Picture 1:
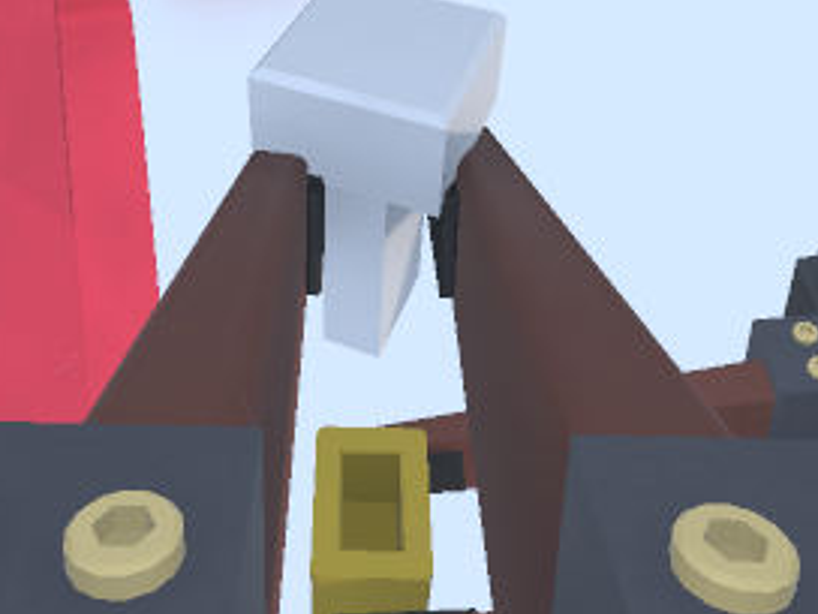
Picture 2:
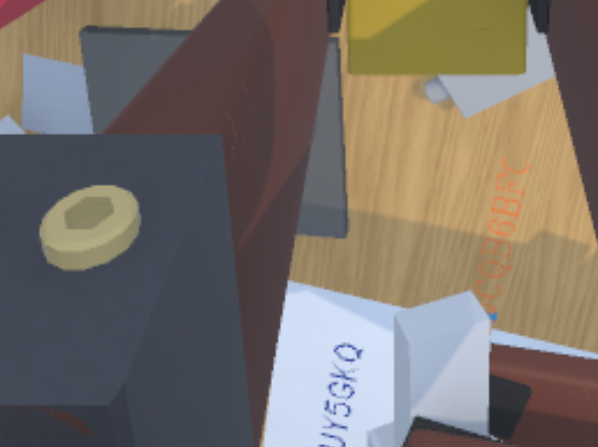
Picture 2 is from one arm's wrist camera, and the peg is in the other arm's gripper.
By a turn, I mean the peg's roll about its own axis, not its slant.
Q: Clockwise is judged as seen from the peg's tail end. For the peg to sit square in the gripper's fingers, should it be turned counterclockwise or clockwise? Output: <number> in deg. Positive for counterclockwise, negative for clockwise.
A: 22
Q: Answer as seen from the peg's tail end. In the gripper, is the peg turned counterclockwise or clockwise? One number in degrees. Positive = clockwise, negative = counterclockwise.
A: 22
